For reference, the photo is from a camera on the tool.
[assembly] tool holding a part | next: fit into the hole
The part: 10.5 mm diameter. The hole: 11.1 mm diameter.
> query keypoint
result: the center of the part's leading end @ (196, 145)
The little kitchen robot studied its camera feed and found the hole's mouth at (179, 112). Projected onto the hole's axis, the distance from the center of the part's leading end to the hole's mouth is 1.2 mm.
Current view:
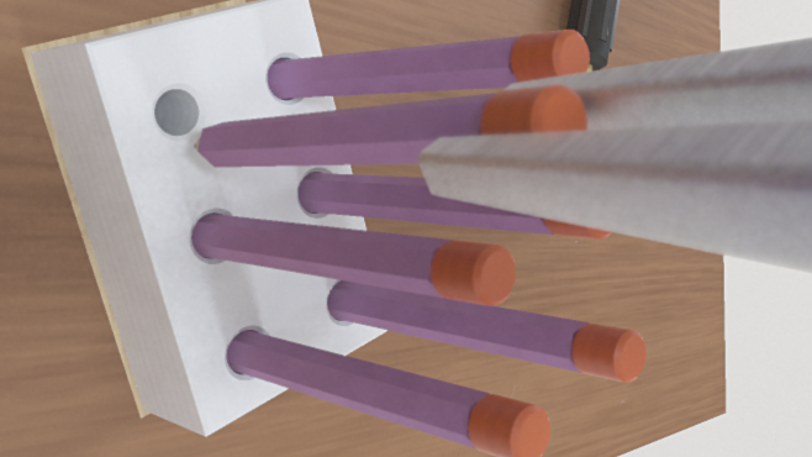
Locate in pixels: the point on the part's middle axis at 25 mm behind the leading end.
(241, 143)

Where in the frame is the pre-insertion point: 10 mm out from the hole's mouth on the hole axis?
(200, 111)

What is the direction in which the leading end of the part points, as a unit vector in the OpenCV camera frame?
[-0.65, 0.03, 0.76]

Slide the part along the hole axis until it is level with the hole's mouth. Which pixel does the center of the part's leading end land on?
(193, 145)

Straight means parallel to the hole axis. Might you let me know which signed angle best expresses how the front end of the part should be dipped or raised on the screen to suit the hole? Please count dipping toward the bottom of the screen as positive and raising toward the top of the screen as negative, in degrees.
-1.9°

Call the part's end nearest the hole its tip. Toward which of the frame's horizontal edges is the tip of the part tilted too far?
Toward the bottom edge

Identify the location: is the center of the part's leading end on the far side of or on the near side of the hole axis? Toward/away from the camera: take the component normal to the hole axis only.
Far side

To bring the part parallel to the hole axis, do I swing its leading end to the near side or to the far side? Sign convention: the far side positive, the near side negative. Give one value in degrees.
-6.1

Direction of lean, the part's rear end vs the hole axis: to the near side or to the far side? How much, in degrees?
6.1 degrees to the near side

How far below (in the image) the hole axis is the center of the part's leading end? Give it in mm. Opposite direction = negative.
7.9

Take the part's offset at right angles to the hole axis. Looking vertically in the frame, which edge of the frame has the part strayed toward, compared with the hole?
The bottom edge
